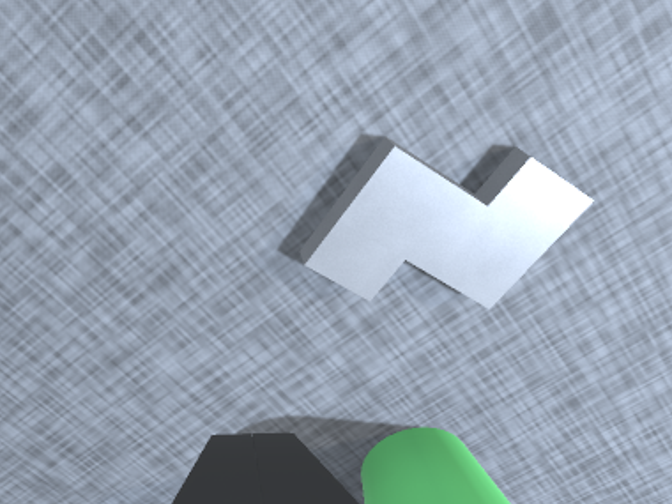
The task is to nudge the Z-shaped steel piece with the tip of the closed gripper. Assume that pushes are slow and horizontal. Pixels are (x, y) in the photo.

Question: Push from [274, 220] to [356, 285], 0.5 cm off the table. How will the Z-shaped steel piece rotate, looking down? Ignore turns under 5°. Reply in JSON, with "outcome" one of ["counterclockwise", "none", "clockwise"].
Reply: {"outcome": "counterclockwise"}
